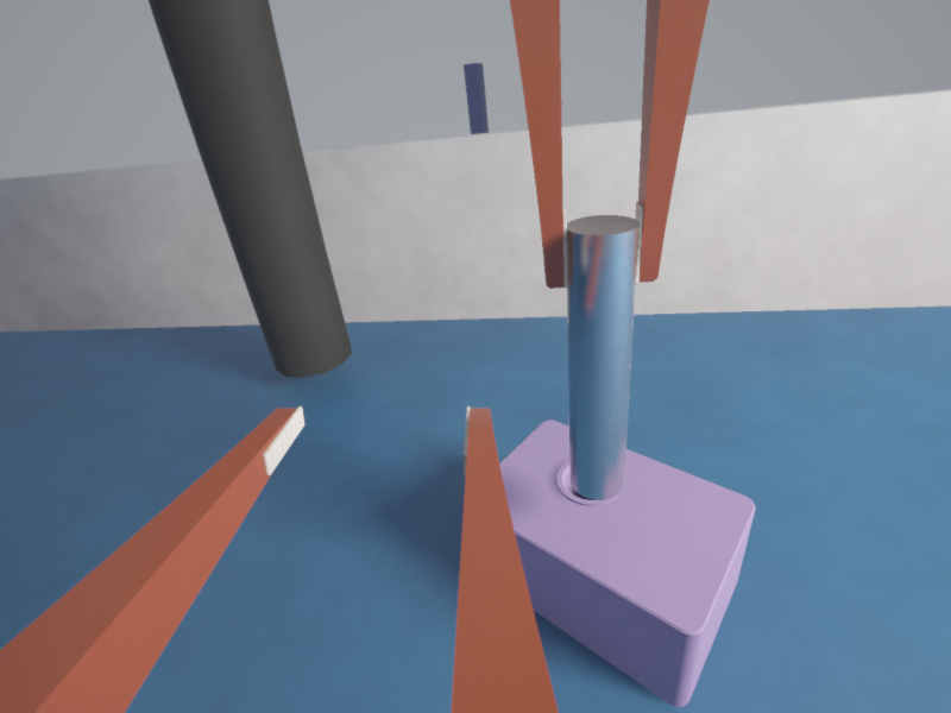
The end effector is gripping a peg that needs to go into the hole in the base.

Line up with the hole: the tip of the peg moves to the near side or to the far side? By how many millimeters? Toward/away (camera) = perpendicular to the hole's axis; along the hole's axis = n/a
Far side, 25.3 mm

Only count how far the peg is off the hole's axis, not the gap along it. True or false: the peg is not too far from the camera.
True
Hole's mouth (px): [588, 479]
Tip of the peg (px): [596, 479]
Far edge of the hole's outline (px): [589, 463]
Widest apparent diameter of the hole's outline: 48 px
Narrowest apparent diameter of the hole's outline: 34 px
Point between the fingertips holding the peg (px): [599, 282]
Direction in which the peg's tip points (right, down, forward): [0.10, 0.87, 0.48]
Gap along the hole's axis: 25.4 mm
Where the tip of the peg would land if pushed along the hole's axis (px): [596, 524]
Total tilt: 0°
